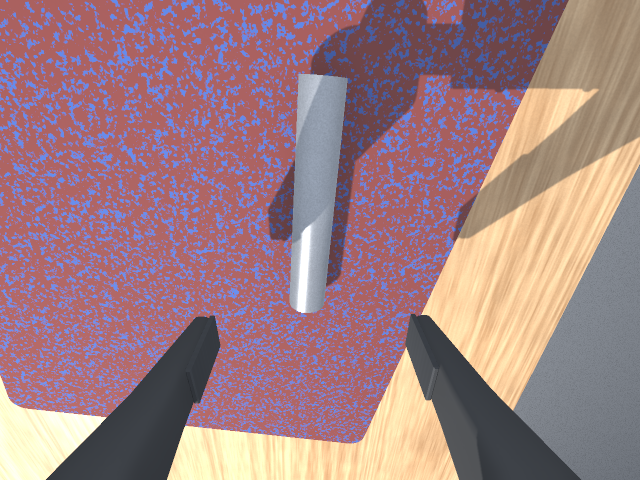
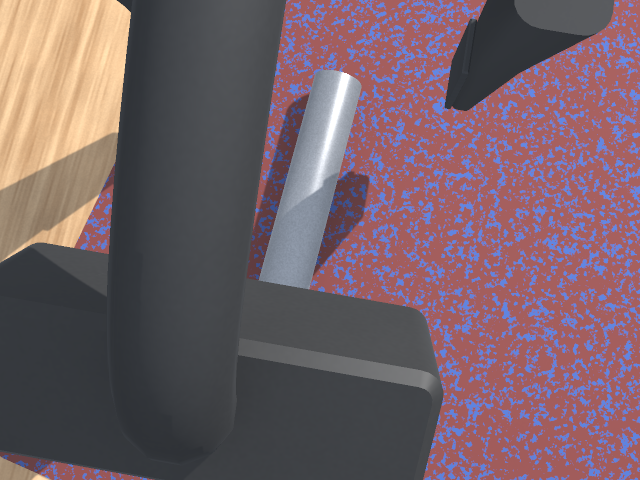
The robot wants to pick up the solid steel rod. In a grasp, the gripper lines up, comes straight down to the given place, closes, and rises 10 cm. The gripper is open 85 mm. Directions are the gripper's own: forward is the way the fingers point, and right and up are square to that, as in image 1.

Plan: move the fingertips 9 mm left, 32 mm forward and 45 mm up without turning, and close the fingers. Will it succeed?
Yes

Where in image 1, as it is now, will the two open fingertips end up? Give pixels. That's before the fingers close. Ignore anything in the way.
(203, 210) and (382, 210)
